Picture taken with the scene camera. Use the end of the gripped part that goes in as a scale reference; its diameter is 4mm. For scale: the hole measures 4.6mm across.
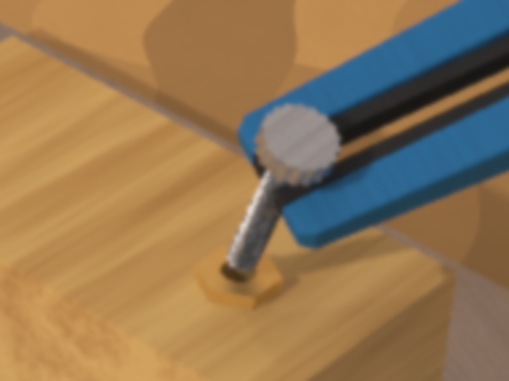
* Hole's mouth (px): (238, 271)
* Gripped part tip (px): (242, 259)
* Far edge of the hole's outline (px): (239, 259)
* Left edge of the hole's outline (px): (220, 269)
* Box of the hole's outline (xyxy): [219, 259, 257, 282]
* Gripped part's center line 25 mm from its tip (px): (299, 140)
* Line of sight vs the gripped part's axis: 38°
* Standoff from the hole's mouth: 2.2 mm
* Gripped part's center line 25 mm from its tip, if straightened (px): (258, 87)
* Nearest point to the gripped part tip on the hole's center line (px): (240, 256)
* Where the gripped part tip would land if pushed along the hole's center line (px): (240, 273)
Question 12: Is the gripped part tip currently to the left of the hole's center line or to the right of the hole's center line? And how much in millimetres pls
Right, 0.3 mm
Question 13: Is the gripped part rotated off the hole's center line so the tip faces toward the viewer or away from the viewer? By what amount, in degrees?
Away, 18°
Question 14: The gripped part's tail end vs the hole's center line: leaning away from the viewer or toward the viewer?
Toward
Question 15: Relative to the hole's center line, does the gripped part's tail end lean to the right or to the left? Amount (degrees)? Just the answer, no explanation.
Right, 12°
